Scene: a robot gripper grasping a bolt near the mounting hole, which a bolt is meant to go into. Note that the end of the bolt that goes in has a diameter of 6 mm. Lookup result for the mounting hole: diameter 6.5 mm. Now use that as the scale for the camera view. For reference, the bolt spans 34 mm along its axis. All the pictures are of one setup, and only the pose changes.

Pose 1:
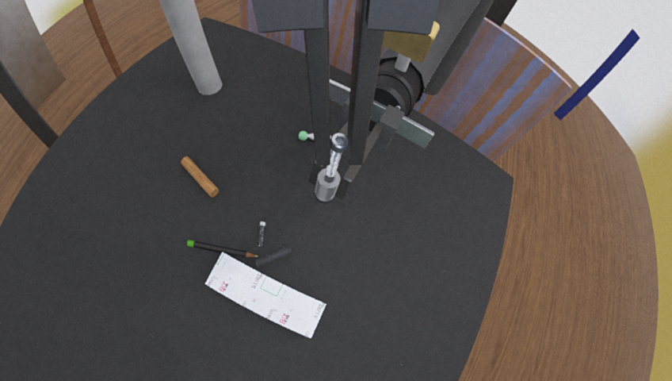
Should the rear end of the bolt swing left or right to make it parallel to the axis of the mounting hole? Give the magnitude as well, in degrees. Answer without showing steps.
0°

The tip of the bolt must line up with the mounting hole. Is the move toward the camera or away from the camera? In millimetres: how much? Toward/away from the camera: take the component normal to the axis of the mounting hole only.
0.0 mm

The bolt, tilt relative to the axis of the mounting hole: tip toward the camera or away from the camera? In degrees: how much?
0°
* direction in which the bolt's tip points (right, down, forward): [-0.16, 0.43, 0.89]

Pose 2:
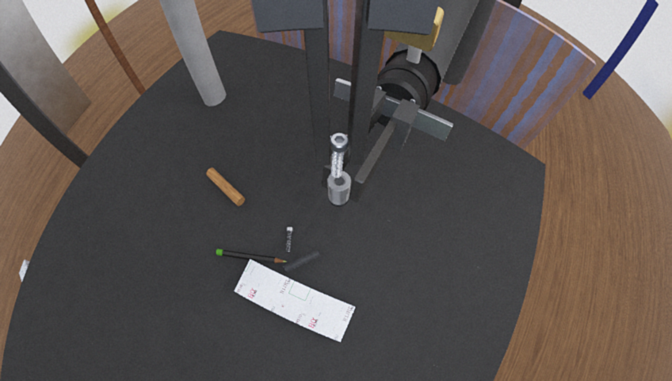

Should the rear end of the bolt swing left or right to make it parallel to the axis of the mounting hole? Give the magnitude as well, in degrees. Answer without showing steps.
left, 2°

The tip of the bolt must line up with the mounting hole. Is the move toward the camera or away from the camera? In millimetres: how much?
toward, 3.2 mm

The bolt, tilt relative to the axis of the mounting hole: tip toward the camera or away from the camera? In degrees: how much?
toward, 1°
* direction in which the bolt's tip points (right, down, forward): [-0.04, 0.45, 0.89]

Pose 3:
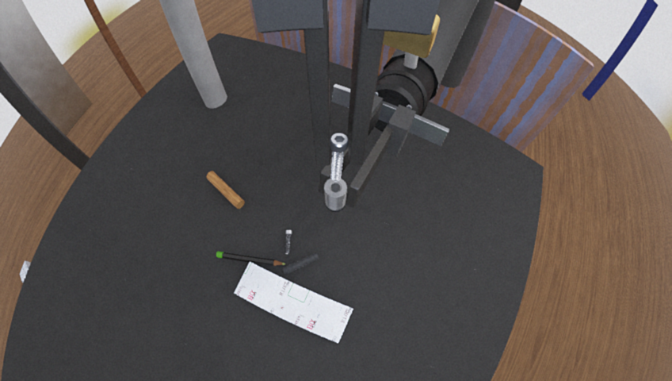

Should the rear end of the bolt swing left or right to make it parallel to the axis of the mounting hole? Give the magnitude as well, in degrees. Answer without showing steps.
left, 3°

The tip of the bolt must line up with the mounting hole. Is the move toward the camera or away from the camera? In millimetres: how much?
toward, 2.1 mm

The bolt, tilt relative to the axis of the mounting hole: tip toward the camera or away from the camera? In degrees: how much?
toward, 6°
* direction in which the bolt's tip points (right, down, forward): [-0.06, 0.53, 0.84]

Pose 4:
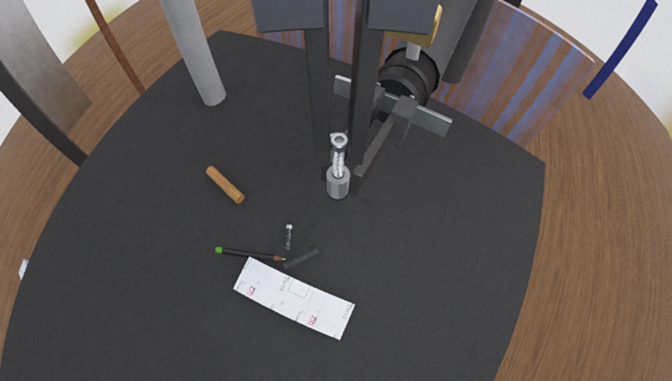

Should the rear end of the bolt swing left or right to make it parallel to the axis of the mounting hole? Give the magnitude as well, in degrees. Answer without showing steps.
0°

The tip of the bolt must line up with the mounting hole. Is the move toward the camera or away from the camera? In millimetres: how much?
0.0 mm

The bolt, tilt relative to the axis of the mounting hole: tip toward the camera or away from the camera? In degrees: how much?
0°
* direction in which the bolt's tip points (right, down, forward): [-0.01, 0.44, 0.90]

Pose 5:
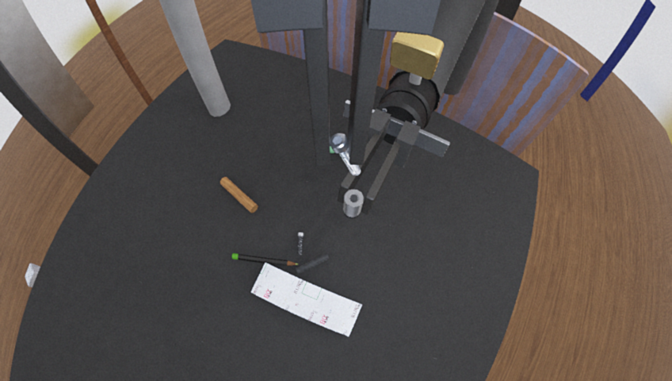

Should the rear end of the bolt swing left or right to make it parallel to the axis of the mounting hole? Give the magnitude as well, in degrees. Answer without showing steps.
right, 20°

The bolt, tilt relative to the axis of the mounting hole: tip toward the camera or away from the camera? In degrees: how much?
away, 5°
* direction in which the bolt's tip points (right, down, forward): [0.34, 0.40, 0.85]

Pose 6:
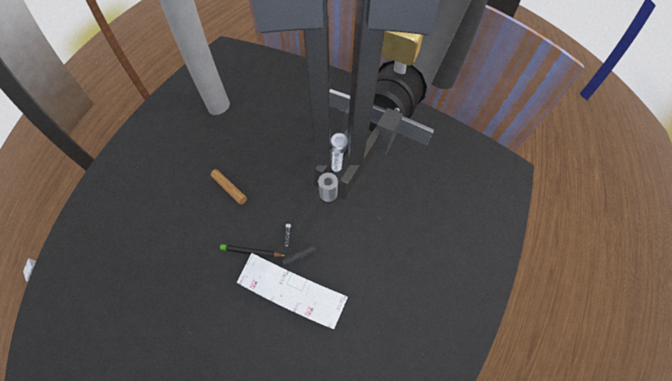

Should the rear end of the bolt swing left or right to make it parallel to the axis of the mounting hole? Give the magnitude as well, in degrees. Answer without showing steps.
left, 2°

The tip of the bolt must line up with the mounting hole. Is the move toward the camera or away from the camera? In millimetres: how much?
away, 6.7 mm

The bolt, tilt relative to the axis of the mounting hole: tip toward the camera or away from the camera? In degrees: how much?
away, 8°
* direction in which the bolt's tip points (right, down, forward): [-0.04, 0.31, 0.95]

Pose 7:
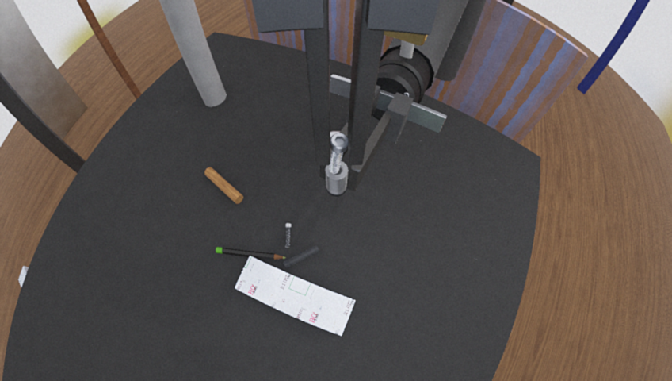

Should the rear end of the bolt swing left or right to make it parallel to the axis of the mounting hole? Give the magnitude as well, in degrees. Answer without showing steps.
left, 5°

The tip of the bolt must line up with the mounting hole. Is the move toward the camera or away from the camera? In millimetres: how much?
away, 1.9 mm

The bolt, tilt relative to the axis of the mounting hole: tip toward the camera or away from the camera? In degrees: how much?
away, 5°
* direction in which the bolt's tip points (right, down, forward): [-0.09, 0.36, 0.93]

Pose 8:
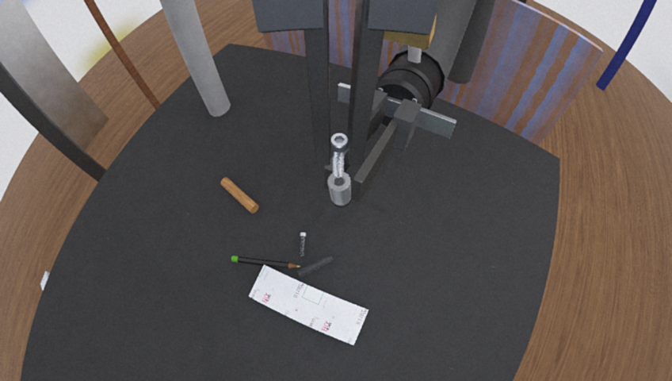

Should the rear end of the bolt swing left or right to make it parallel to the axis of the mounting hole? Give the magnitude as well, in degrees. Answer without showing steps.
left, 5°

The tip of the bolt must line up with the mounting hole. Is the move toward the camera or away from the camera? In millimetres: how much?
toward, 2.2 mm

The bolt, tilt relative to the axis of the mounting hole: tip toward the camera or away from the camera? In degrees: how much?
away, 2°
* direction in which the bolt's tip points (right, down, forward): [-0.01, 0.44, 0.90]
